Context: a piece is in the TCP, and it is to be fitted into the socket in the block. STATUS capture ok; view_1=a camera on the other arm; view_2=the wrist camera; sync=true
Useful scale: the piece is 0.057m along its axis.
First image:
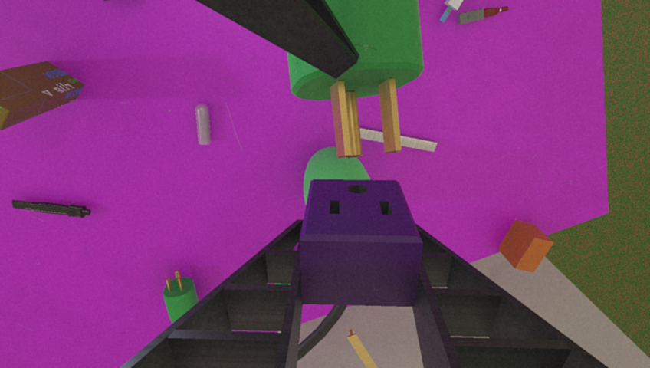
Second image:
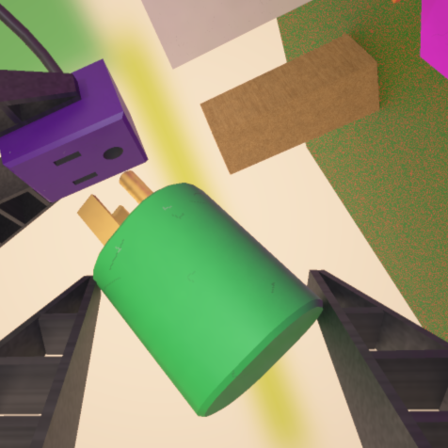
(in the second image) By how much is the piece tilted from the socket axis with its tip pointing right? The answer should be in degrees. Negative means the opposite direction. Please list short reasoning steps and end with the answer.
Tip at [111, 193]
50 mm back along its center line: [243, 337]
If it were straight, that would be at [177, 383]
The difference has a component of 74.3 px right
At about 4.59 px/mm, that's 74.3 / 4.59 = 16.2 mm
Its tail end leans asin(16.2 / 50) = 19° that way, so its tip points left
So: -19

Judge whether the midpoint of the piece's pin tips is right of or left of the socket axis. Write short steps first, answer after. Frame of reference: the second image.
Tip at [111, 193], socket at [93, 161]
Gap along the axis ≈ 11.1 mm
Pushed straight in, it lands at [99, 159]
Its miss has a component of 6.7 px right
Scale that way ≈ 3.66 px/mm
Offset = 6.7 / 3.66 = 1.8 mm
So: right

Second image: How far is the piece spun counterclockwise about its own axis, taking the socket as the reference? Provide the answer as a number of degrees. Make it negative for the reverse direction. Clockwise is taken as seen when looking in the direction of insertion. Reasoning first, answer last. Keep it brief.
Across its tip, its midline runs from [93, 217] to [130, 169]
Matched to the socket, that would run from [88, 214] to [135, 173]
So it's rolled about 18° counterclockwise
So: 18

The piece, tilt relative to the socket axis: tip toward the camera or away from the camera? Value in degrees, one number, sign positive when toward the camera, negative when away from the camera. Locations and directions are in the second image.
-11
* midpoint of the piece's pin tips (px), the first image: [361, 156]
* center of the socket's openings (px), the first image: [359, 198]
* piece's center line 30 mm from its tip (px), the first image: [349, 37]
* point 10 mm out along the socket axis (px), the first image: [360, 162]
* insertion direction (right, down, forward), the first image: [0.00, 0.92, 0.40]
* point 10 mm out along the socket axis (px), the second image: [104, 192]
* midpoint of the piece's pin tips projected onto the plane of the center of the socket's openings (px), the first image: [359, 195]

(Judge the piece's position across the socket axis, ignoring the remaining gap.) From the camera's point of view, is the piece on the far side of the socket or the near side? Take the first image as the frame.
The far side

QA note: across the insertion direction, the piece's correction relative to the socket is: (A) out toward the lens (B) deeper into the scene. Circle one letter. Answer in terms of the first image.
A
